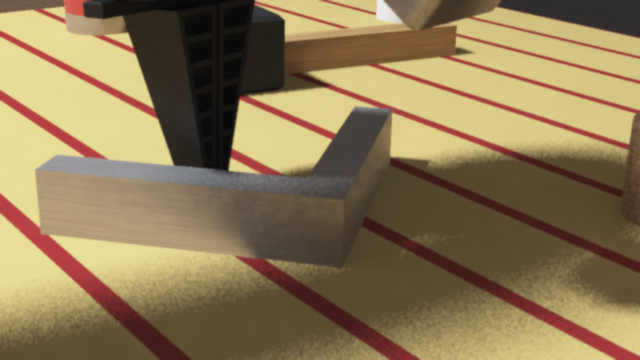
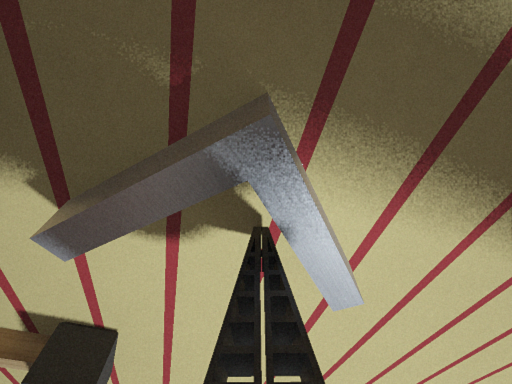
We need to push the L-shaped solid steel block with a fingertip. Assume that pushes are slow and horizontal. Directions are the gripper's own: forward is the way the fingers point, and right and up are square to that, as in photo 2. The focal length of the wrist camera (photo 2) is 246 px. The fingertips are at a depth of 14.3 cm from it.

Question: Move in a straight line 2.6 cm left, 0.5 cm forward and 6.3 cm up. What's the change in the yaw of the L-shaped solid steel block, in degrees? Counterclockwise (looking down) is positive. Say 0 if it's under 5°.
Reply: 0
